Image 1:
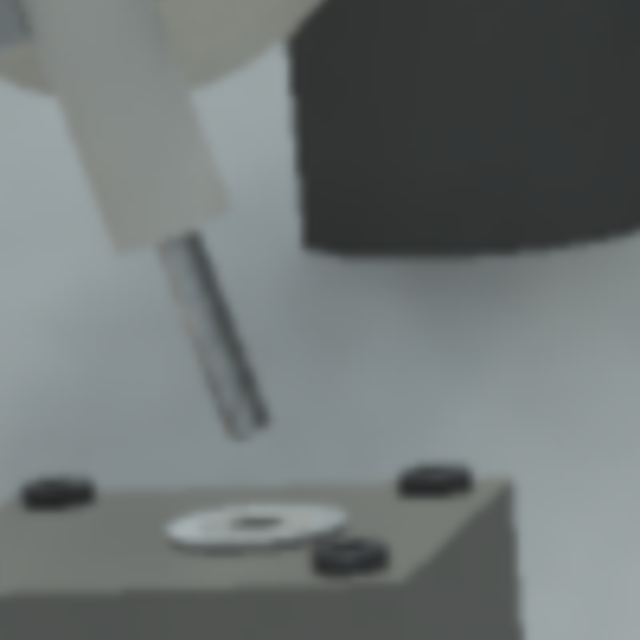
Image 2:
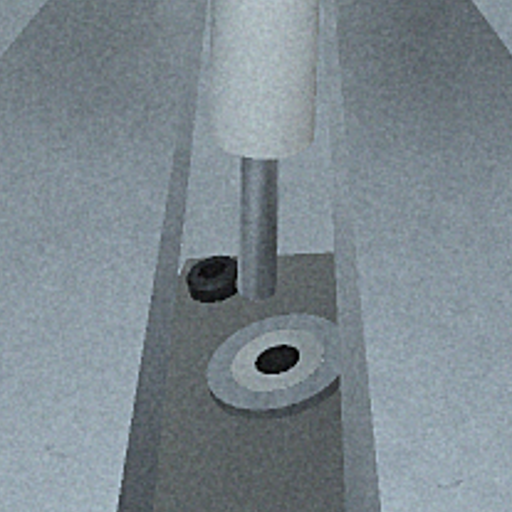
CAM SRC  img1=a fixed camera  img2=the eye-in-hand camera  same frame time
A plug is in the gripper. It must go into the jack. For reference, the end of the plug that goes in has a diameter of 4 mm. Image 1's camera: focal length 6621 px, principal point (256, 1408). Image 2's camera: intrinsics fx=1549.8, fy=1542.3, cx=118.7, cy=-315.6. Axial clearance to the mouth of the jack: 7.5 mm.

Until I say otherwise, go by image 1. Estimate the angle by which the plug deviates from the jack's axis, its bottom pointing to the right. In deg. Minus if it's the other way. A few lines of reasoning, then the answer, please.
Bottom at (252, 434)
30 mm back along its center line: (121, 91)
If it were straight, that would be at (223, 69)
The difference has a component of 103.6 px to the left
At about 12.27 px/mm, that's 103.6 / 12.27 = 8.4 mm
Its back end leans asin(8.4 / 30) = 16° that way, so its bottom points to the right
Answer: 16
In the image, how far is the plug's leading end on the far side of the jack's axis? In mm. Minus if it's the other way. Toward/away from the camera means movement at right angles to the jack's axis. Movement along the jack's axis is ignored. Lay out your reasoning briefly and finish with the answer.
Image 1: bottom at (252, 434), jack at (256, 523)
Image 2: bottom at (256, 292), jack at (277, 359)
Let g be the gap along the axis, d the offset away from image 1's camera, and s the offset to the right in image 1
s ≈ 0.3 mm
In image 1 it looks 7.3 mm out along the axis: 0.98 g + 0.19 d = 7.3
In image 2 it looks 6.5 mm out along the axis: 0.83 g - 0.55 d + 0.1 s = 6.5
Solving: g = 7.5 mm, d = -0.4 mm
Answer: -0.4
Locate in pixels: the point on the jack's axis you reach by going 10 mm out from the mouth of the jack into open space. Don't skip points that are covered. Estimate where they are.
(247, 404)
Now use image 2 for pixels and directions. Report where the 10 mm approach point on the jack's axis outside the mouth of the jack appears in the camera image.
(252, 273)
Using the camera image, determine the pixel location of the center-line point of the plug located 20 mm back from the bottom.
(261, 113)
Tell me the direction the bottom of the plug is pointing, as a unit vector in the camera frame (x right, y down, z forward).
[-0.01, 0.97, 0.23]
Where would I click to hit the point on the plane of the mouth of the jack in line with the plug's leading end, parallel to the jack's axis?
(275, 357)
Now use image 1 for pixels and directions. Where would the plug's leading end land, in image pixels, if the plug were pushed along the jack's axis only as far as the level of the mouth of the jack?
(259, 524)
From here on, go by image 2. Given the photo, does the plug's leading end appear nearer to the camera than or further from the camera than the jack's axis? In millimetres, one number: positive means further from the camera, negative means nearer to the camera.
0.5
